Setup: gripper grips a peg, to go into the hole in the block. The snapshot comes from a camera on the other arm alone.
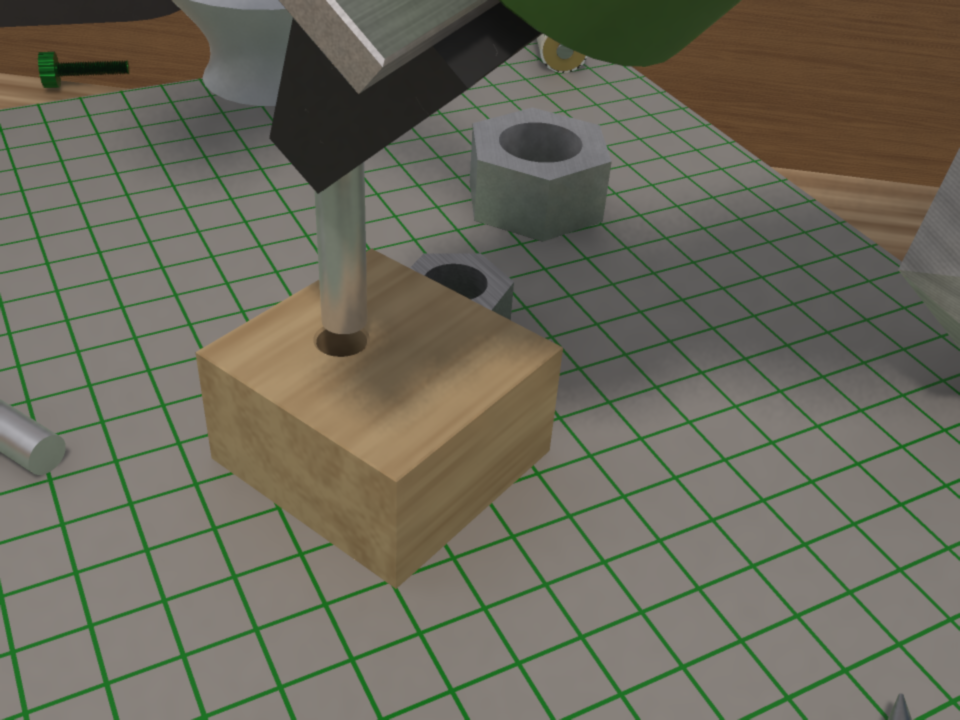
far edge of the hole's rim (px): (341, 323)
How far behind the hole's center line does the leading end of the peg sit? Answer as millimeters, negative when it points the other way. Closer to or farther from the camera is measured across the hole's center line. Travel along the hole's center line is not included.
-1
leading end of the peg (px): (344, 320)
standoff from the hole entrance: 5 mm
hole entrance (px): (341, 339)
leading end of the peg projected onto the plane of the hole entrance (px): (345, 340)
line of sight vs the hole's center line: 52 degrees
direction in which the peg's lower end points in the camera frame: [-0.05, 0.77, 0.63]
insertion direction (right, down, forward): [-0.05, 0.77, 0.63]
